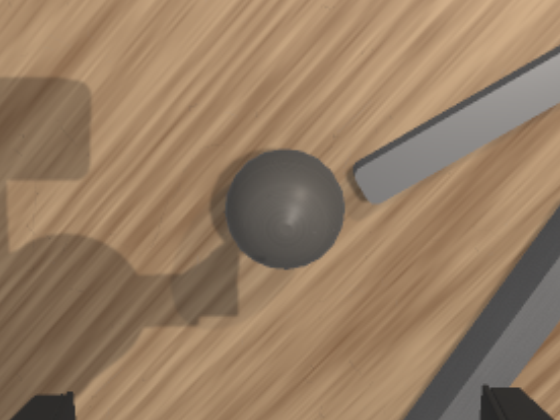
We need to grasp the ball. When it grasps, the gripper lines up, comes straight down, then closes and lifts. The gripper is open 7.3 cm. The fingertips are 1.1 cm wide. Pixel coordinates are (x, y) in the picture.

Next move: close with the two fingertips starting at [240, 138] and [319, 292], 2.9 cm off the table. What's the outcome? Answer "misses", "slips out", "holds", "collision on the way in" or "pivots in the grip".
holds
